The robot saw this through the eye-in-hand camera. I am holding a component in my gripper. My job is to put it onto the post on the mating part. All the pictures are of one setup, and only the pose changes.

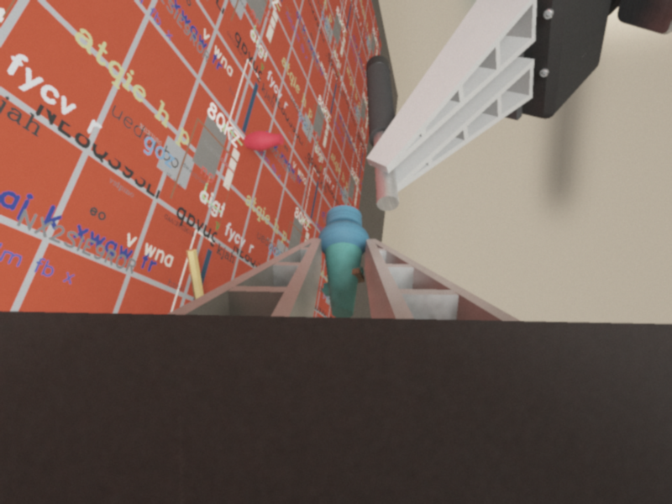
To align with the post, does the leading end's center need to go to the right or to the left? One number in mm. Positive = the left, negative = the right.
-21.9
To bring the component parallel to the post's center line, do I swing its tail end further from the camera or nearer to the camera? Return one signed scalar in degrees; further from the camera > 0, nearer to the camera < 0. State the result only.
0
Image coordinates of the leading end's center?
(343, 217)
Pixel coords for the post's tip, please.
(387, 203)

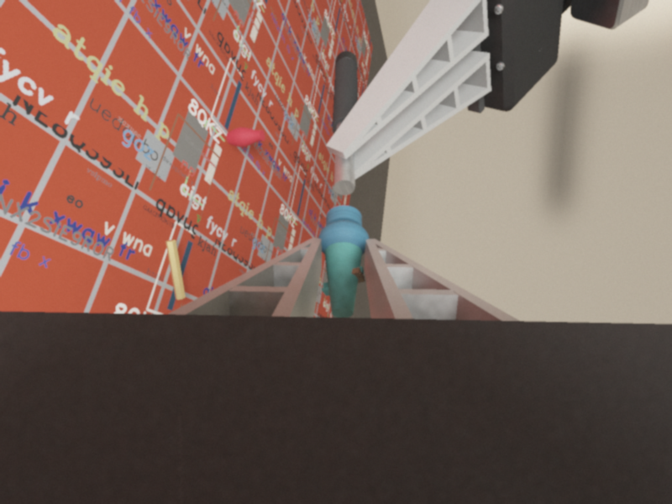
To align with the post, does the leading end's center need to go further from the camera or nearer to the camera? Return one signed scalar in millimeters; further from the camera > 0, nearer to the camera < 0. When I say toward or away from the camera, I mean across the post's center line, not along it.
0.0
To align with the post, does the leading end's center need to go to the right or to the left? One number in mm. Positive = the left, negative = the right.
0.0
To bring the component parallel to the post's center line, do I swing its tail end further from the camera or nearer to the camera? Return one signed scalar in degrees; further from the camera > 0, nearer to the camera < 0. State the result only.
0
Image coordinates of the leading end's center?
(343, 217)
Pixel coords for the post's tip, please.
(344, 187)

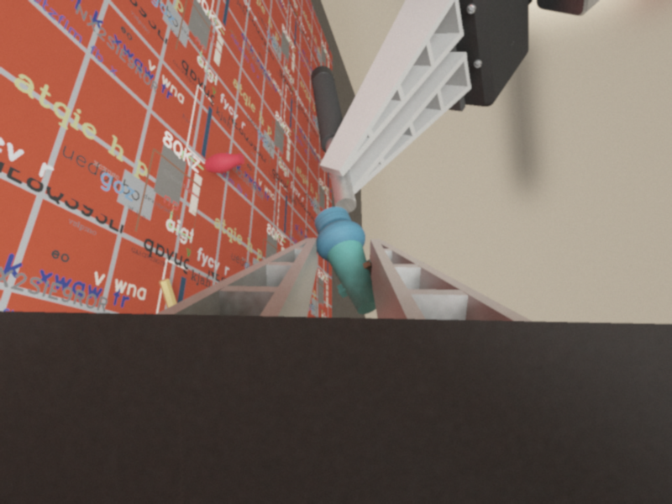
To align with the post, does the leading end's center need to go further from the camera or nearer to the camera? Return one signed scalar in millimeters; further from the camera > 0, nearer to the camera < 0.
2.0
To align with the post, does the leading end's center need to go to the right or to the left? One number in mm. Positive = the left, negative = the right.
-8.3
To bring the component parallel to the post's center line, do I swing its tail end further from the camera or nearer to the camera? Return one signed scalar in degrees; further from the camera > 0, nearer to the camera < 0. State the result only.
0
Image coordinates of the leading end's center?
(331, 219)
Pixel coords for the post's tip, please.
(345, 205)

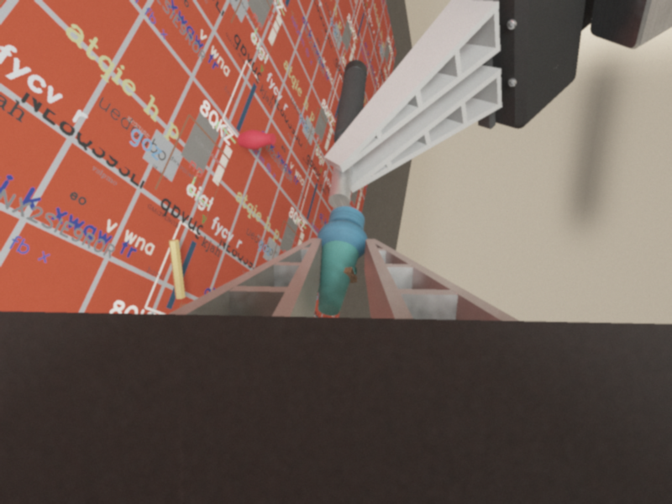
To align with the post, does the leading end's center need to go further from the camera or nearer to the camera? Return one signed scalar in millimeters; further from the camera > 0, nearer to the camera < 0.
0.5
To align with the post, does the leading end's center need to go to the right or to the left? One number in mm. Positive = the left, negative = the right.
5.0
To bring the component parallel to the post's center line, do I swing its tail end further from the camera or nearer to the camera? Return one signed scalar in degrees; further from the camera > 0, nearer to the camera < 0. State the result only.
2
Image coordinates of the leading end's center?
(347, 218)
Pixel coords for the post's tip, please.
(339, 201)

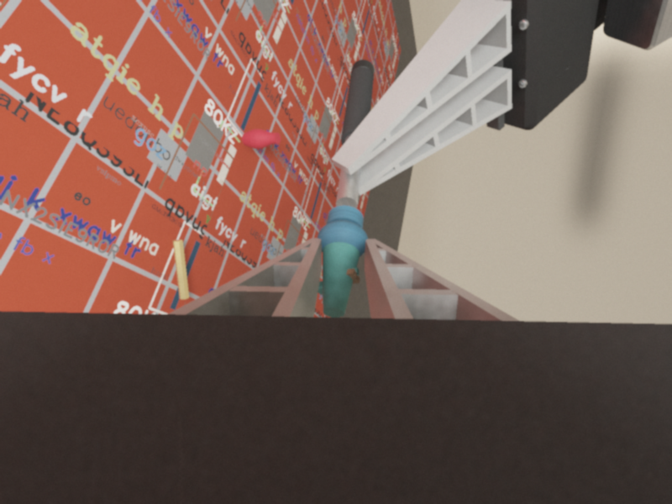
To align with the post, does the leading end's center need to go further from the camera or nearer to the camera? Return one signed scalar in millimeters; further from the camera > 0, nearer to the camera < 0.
0.1
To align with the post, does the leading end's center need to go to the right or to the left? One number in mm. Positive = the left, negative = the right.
0.2
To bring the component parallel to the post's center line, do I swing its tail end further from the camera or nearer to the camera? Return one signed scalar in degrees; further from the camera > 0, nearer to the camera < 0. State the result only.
0
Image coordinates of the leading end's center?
(345, 217)
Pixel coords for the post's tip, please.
(346, 204)

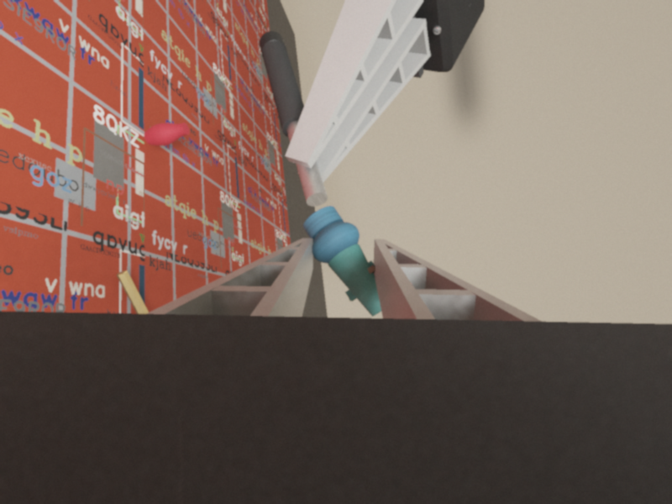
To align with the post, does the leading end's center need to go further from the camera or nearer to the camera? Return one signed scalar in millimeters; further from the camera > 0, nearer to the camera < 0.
4.9
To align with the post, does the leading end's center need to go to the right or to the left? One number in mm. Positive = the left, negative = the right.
-1.6
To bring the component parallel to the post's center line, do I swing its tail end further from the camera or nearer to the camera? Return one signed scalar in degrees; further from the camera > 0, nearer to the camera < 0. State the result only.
-12
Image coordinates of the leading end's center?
(318, 217)
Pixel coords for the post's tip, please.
(317, 199)

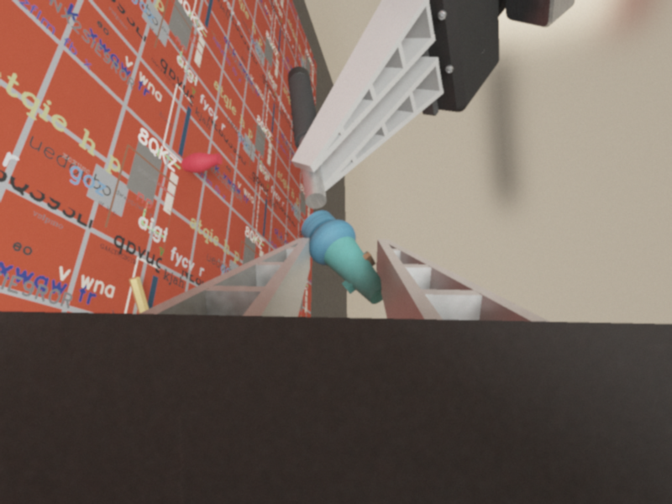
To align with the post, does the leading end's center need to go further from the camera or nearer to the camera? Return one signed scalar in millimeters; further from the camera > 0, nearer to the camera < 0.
-2.2
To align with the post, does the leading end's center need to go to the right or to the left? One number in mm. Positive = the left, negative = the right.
-1.2
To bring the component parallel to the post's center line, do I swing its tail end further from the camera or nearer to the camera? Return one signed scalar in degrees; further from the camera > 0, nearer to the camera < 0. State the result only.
5
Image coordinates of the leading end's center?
(316, 225)
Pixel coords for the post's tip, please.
(315, 201)

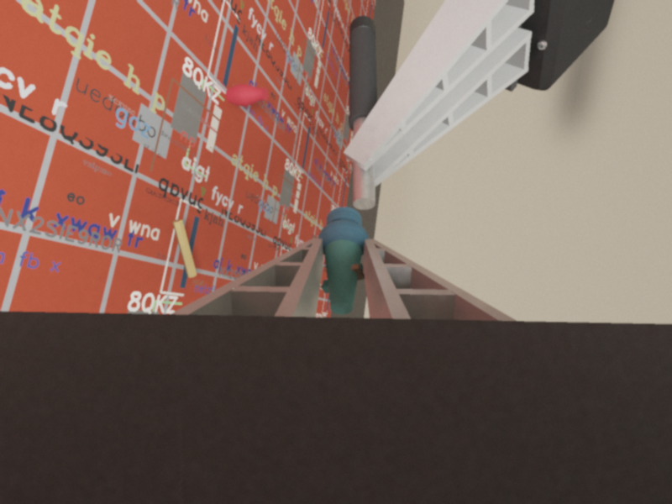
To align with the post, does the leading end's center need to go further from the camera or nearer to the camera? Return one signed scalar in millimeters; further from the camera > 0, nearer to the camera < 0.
-4.6
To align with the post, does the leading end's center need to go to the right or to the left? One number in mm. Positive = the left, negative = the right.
-9.9
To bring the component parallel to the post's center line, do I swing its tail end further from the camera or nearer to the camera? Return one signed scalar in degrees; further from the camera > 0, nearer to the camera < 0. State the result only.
18
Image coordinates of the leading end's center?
(344, 219)
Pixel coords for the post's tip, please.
(364, 204)
